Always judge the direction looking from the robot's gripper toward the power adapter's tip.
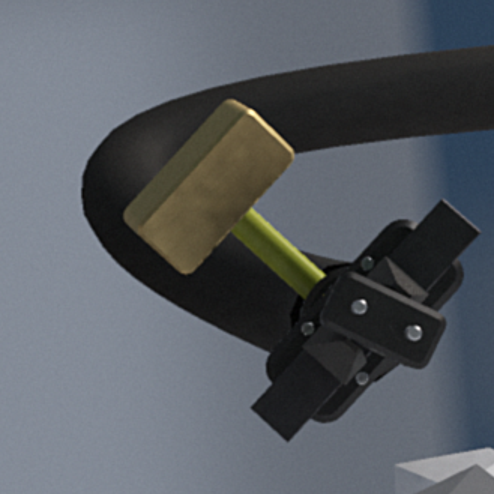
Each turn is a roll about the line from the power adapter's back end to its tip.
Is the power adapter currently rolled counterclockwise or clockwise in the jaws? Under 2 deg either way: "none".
clockwise
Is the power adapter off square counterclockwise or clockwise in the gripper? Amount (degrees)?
clockwise, 16.5 deg
